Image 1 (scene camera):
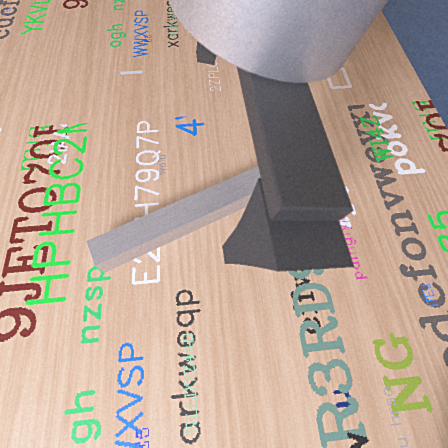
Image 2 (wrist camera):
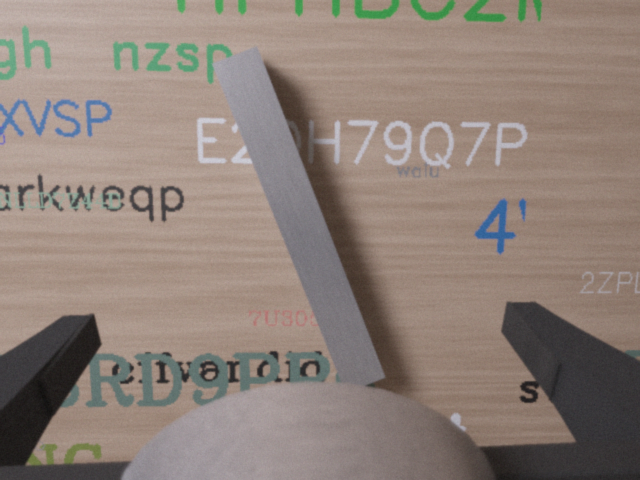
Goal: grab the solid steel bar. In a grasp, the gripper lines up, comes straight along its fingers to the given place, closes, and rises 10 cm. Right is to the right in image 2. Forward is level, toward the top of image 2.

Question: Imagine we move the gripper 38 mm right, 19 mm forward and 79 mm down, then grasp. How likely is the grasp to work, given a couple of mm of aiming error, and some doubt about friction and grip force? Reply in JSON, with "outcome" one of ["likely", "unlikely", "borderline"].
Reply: {"outcome": "likely"}
